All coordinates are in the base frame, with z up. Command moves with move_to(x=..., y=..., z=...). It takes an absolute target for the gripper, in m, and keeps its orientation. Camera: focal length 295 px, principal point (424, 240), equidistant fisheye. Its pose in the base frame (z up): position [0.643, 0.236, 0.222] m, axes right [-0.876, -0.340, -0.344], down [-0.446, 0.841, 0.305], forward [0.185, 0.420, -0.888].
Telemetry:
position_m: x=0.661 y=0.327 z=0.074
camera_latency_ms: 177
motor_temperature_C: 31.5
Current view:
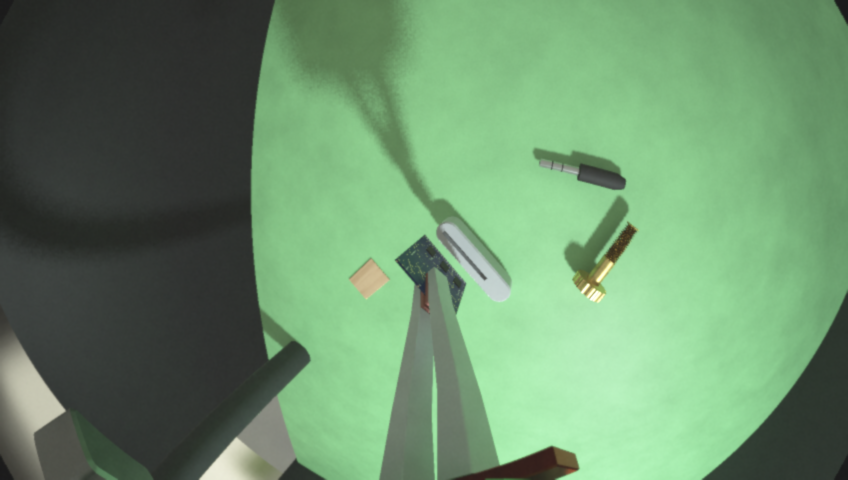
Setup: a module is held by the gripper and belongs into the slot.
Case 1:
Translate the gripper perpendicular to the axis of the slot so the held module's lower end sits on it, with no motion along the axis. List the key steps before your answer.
Now at x=0.661 y=0.327 z=0.074
Move by x=-0.011 y=-0.004 z=0.000
x: 0.661 - 0.011 = 0.650
y: 0.327 - 0.004 = 0.323
z: 0.074 + 0.000 = 0.074
Answer: move_to(x=0.650, y=0.323, z=0.074)

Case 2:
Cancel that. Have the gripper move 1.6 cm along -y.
move_to(x=0.661, y=0.311, z=0.074)

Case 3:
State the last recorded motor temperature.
31.5 C
